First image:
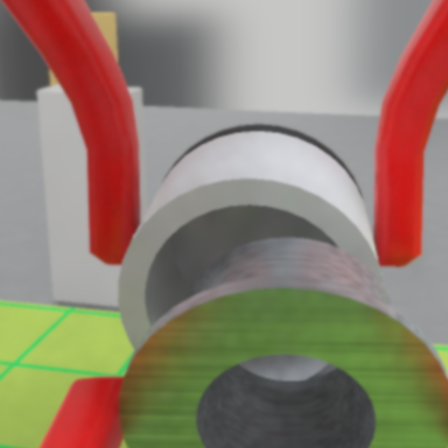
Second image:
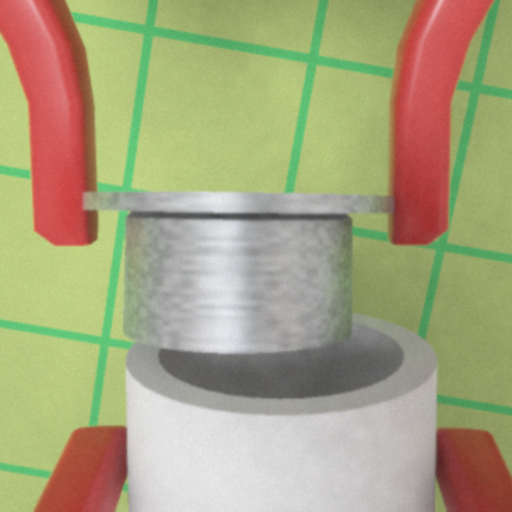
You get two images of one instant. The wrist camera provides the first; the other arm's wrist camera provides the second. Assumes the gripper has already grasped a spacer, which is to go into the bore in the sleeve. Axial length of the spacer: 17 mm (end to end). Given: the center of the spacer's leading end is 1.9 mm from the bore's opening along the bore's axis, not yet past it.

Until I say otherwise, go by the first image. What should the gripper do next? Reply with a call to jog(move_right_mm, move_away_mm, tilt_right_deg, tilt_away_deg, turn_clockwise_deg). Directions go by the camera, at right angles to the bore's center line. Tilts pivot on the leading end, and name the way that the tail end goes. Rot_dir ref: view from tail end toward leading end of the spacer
jog(-5.5, -1.8, 0, -7, 0)
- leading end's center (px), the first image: x=289, y=324
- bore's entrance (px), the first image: x=251, y=302
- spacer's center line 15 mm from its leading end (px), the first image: x=286, y=411
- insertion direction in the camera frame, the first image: [0.01, -0.29, 0.96]
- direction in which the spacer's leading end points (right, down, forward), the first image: [0.02, -0.40, 0.92]
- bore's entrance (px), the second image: x=281, y=348
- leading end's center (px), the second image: x=238, y=327
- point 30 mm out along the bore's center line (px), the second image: x=280, y=105
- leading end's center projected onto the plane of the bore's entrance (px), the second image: x=238, y=342
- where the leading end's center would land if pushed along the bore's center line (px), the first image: x=289, y=316
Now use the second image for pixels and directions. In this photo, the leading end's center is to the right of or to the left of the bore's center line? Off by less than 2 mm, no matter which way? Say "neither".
left
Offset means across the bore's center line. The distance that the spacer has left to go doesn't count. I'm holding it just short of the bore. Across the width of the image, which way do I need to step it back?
To the right.
